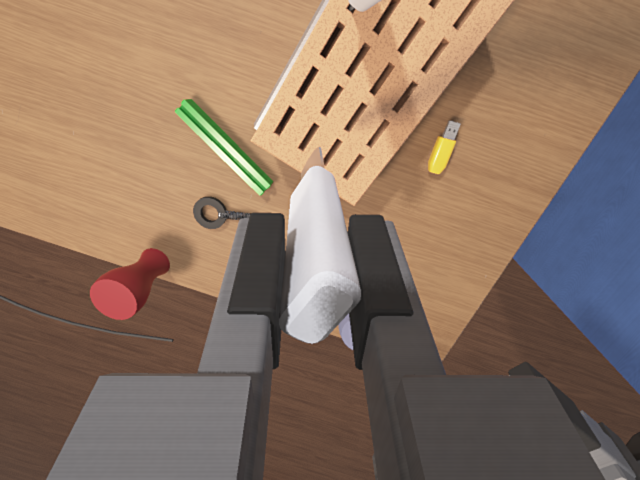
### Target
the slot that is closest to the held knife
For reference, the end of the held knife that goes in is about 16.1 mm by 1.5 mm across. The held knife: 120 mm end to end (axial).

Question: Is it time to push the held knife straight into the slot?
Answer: Yes. It's lined up and straight, so guide it straight in.
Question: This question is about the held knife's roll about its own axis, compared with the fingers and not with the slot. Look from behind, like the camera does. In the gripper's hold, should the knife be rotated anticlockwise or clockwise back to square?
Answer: It should be rotated anticlockwise by 31.8 degrees.
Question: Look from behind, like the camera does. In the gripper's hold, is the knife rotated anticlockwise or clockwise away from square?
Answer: It's rotated clockwise by 31.8 degrees.
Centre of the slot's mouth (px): [308, 137]
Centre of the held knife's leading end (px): [310, 156]
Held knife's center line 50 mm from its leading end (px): [312, 191]
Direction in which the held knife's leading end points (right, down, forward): [-0.02, -0.49, 0.87]
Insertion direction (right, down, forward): [-0.01, -0.49, 0.87]
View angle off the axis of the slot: 12.5 deg
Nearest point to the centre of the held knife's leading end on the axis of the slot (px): [309, 156]
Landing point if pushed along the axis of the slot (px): [309, 137]
